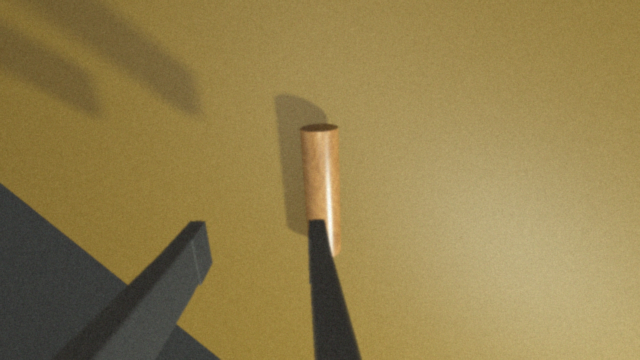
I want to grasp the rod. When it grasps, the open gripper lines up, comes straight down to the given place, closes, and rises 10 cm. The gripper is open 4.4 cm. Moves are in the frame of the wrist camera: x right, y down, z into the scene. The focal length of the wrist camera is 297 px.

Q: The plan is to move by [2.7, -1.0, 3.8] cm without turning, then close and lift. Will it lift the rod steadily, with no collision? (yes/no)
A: no

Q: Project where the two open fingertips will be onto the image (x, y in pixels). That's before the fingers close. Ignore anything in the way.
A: [282, 209] and [359, 209]

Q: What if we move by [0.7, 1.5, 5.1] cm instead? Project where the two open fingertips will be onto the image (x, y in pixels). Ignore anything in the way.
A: [252, 249] and [324, 248]

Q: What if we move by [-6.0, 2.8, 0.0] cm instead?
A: [72, 307] and [172, 305]

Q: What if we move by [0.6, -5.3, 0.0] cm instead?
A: [223, 121] and [323, 120]

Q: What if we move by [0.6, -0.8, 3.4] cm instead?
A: [242, 215] and [322, 214]
